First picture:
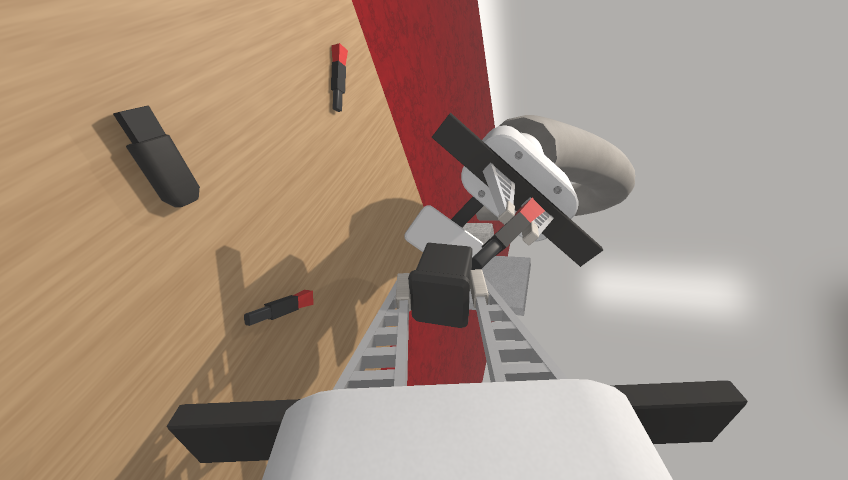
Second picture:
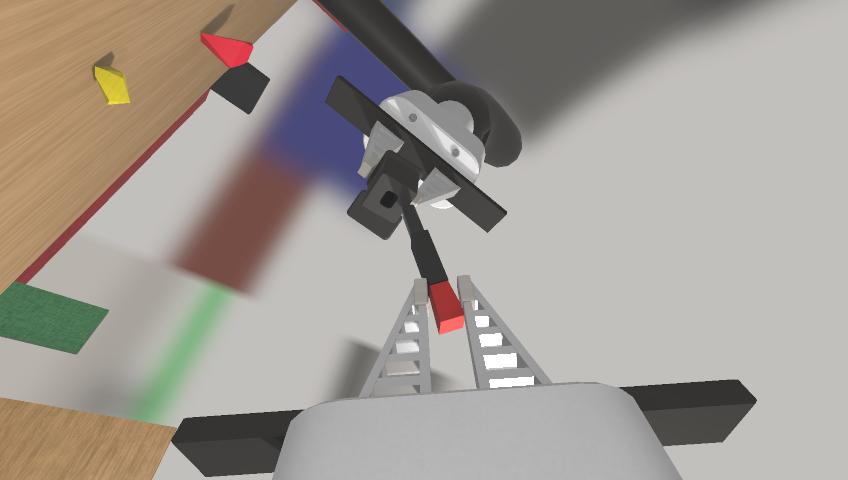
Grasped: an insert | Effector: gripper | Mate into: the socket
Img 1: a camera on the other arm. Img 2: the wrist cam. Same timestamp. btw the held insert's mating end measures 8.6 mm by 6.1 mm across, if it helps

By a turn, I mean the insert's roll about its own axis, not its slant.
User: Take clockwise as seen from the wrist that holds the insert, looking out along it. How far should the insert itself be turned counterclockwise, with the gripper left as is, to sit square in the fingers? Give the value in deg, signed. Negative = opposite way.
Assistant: 4
